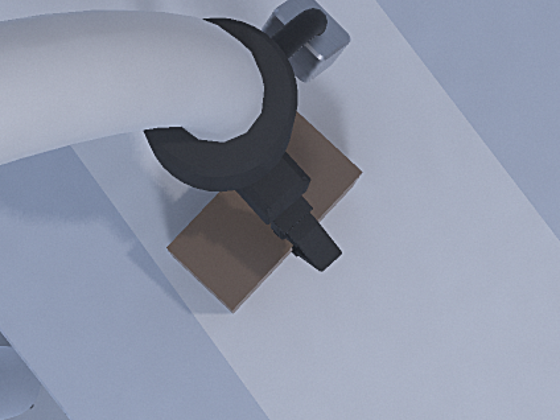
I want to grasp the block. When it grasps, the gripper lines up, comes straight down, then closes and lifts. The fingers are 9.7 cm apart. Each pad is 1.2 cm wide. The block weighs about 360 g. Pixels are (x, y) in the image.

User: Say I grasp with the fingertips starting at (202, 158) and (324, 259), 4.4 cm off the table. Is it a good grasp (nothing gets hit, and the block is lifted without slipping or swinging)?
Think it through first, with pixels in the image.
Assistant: Way in: clear.
The fingers overlap it by 2.2 cm from their tips.
Width at the pads: 5.4 cm
Once gripped, the pads press on it head-on.
Weight: about 360 g
Center of mass: (263, 215), 0.2 cm horizontally from the middle of where it's gripped
The pads can hold that.
Answer: Yes
